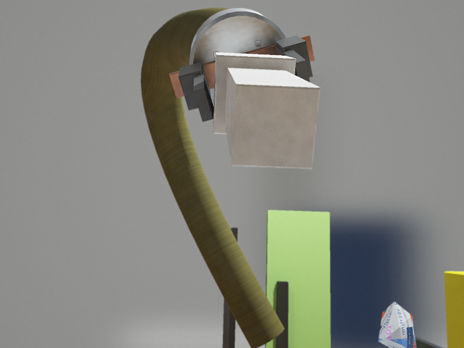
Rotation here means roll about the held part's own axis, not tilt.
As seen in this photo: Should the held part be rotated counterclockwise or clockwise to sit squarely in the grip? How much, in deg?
counterclockwise, 18 deg

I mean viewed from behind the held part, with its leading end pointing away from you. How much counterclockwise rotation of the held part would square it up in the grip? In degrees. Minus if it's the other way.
-18
